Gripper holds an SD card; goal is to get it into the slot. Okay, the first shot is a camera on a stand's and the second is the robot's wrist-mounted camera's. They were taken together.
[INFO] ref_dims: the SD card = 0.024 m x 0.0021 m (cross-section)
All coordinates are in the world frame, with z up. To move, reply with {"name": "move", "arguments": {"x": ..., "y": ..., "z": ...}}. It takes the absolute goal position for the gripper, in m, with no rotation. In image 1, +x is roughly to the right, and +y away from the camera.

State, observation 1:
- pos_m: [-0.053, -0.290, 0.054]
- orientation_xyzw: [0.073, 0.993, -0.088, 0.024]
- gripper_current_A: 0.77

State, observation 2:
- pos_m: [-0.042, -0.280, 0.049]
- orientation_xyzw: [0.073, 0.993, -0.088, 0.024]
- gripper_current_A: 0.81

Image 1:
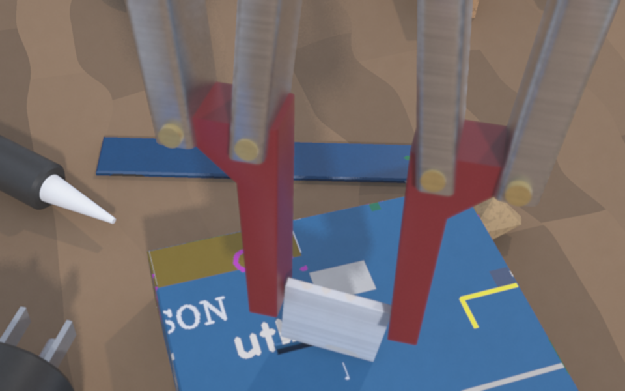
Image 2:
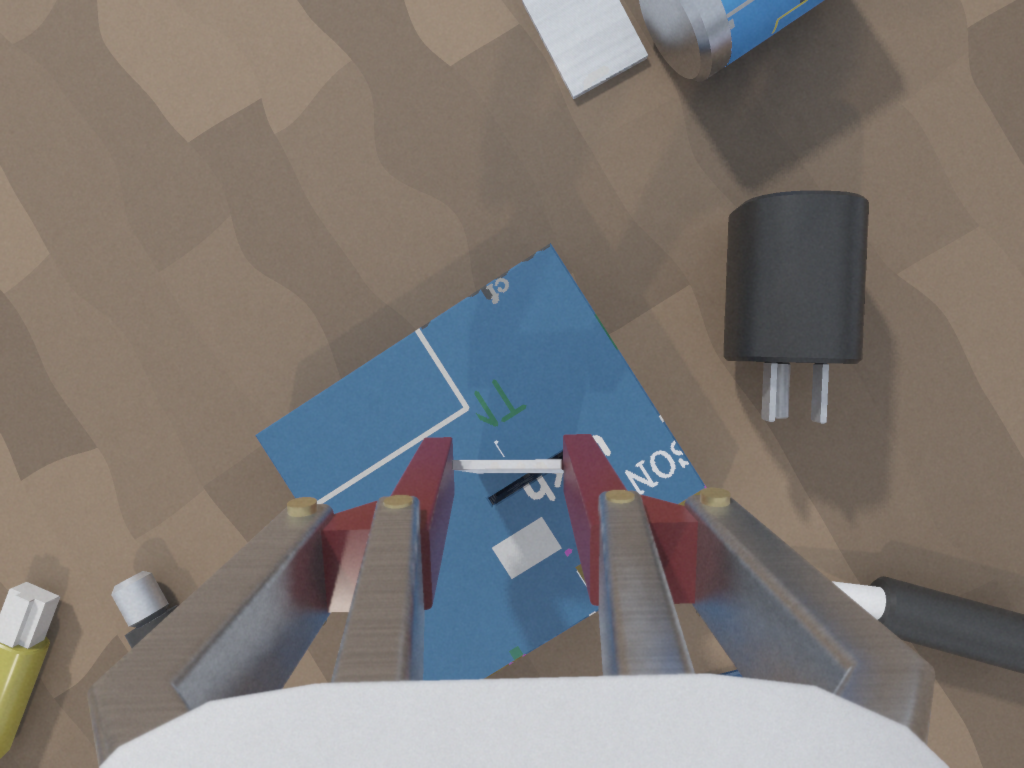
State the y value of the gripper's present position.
-0.280 m
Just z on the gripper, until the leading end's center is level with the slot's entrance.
{"name": "move", "arguments": {"x": -0.042, "y": -0.280, "z": 0.048}}
